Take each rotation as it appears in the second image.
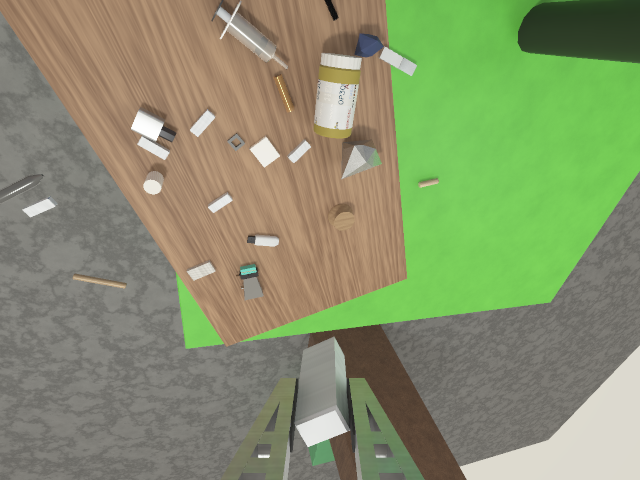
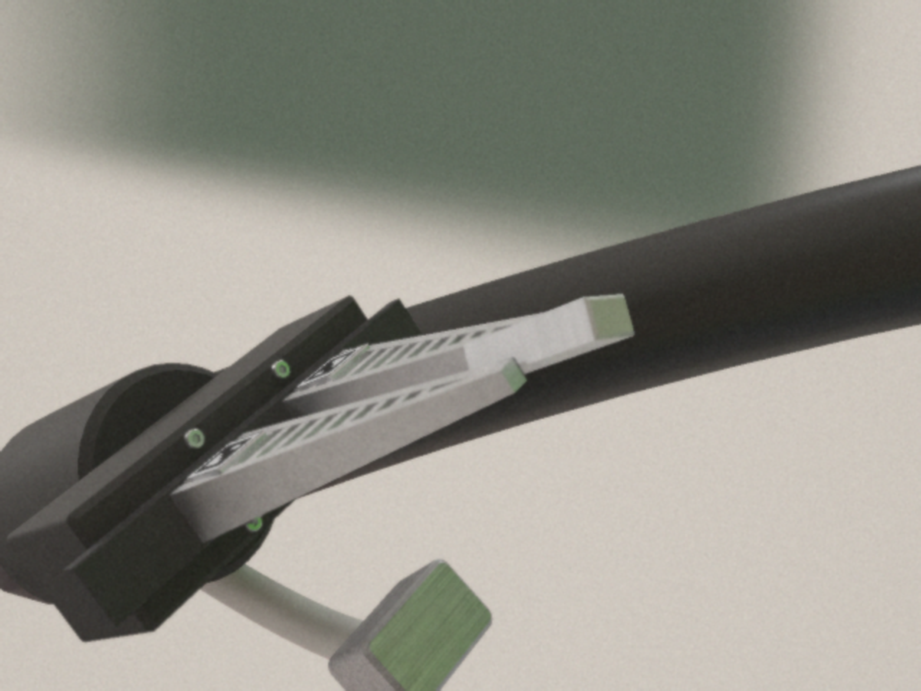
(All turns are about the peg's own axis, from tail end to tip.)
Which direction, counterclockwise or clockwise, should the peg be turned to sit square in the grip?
counterclockwise

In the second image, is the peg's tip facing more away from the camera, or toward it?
toward

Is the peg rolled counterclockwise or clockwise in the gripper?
clockwise
